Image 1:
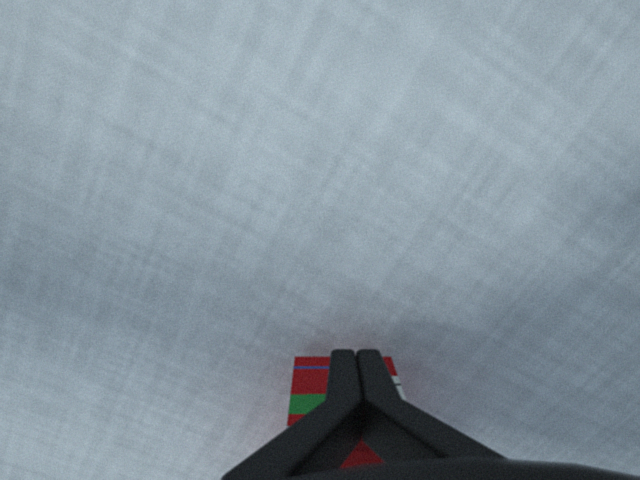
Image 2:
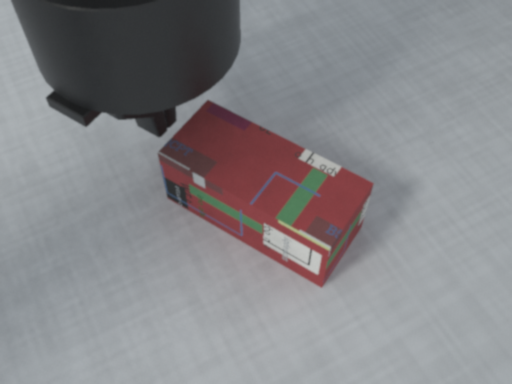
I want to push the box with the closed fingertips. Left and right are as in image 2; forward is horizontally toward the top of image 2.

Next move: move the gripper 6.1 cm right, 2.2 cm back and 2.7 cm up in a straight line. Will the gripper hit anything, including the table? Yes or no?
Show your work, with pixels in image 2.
Path of the gripper's tip: (156, 122) to (290, 121)
Height above the table: 2.6 cm to 5.3 cm
After 1.2 cm, a finger hits the box at (191, 126).
Answer: Yes
